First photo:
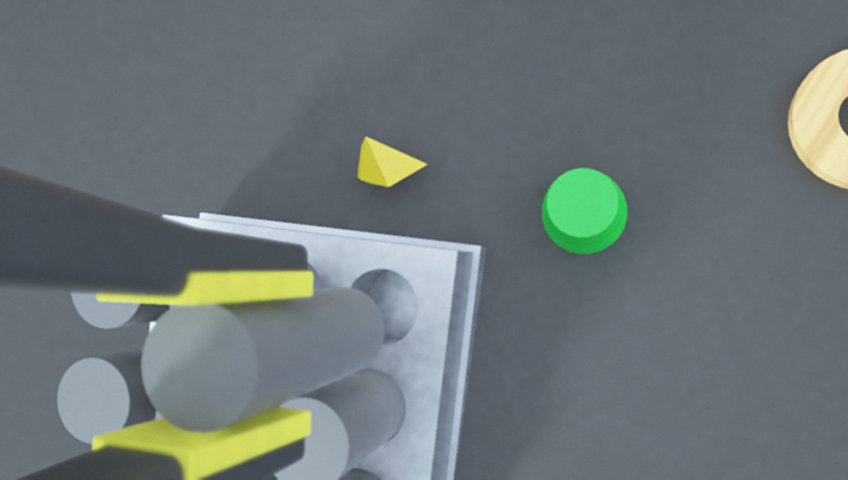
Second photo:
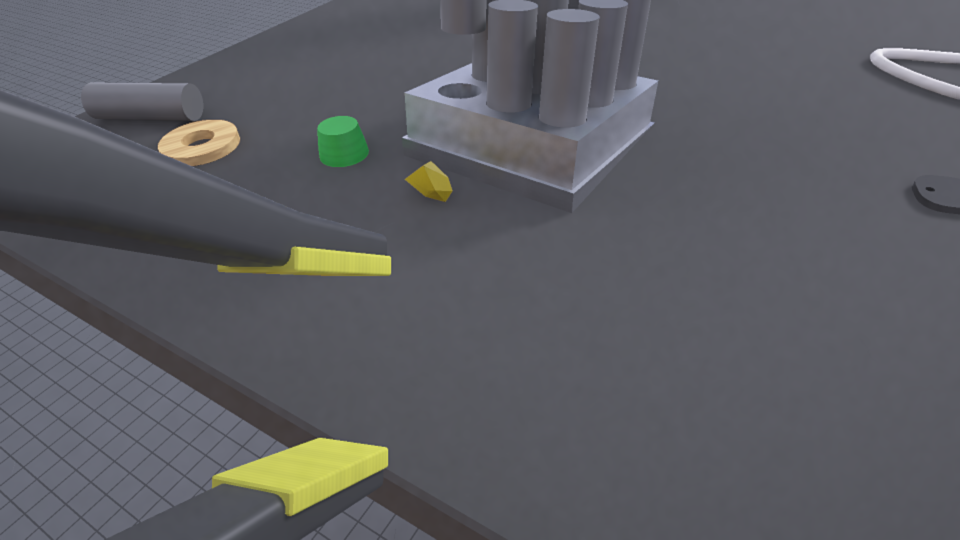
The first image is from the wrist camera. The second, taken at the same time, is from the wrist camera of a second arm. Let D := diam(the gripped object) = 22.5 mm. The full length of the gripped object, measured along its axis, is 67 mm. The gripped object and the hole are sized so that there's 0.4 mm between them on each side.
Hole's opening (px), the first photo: [381, 306]
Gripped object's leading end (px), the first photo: [343, 329]
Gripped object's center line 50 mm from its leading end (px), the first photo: [248, 354]
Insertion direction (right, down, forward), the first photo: [0.26, 0.03, 0.96]
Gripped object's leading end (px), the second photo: [463, 28]
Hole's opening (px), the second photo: [459, 90]
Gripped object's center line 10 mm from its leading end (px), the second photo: [463, 6]
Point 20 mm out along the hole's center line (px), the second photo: [459, 51]
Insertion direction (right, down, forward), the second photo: [-0.01, 0.80, 0.60]
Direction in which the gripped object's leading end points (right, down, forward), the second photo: [-0.01, 0.80, 0.60]
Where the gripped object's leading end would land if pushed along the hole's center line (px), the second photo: [463, 88]
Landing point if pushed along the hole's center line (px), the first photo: [380, 320]
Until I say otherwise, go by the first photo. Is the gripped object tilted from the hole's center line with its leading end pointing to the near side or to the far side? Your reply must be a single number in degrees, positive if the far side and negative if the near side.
0
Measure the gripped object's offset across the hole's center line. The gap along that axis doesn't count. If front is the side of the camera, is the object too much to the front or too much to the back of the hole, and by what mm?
Too much to the back, 1 mm.
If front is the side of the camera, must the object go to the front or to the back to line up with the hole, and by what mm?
To the front, 1 mm.
